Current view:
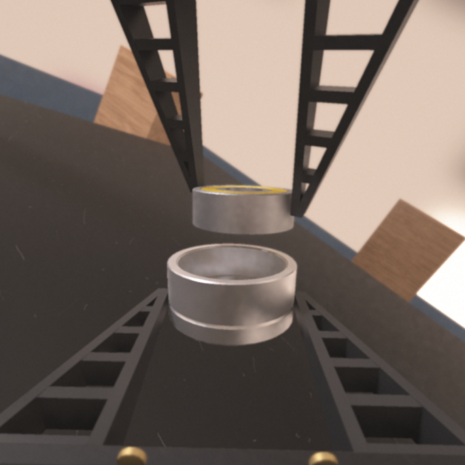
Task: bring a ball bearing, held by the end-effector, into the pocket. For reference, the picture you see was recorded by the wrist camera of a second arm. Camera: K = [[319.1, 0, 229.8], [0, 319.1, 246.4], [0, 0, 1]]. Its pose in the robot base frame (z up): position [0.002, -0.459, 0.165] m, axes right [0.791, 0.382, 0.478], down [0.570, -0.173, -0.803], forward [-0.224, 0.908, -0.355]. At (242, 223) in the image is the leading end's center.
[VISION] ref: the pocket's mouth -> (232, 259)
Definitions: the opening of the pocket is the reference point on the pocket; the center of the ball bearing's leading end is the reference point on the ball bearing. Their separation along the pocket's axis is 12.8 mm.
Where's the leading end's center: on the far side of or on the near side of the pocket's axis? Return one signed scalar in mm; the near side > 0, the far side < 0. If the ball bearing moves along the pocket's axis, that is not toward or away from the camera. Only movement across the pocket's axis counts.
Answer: -12.3
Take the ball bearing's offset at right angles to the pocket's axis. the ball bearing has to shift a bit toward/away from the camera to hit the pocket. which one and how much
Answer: toward, 12.3 mm
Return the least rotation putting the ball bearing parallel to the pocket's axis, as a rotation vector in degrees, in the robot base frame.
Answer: [0, 0, 0]
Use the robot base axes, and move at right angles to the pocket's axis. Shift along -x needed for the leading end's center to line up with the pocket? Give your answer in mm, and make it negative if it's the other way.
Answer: -0.9
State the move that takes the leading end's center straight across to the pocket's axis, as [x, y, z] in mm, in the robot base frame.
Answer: [0.9, -12.9, -0.5]
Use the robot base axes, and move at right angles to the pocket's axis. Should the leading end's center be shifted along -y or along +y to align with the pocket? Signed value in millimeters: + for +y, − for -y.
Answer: -12.9
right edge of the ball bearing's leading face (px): (292, 224)
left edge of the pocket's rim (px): (178, 258)
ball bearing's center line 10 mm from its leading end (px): (243, 200)
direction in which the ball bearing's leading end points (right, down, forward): [-0.02, 0.97, 0.26]
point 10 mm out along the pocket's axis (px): (232, 235)
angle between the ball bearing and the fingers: 20°
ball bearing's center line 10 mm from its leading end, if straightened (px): (243, 200)
